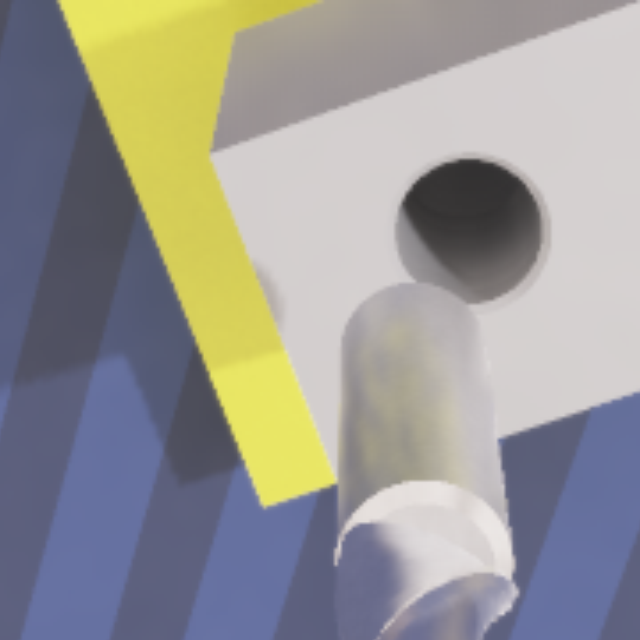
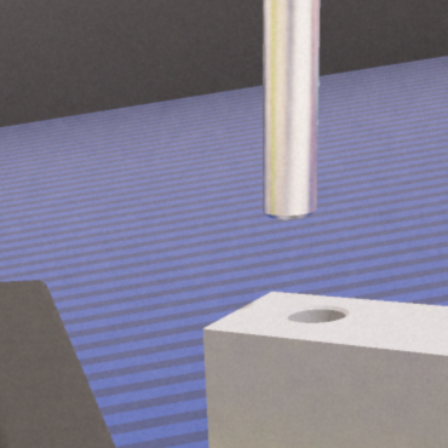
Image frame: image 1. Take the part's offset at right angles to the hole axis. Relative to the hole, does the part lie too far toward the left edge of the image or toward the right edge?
It lies too far toward the left edge.

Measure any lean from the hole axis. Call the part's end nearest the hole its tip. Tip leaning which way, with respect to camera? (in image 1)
Away from the camera.

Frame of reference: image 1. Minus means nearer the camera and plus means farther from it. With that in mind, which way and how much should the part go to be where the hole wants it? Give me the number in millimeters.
-2.2 mm

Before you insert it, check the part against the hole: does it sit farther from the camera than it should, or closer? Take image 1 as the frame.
Farther
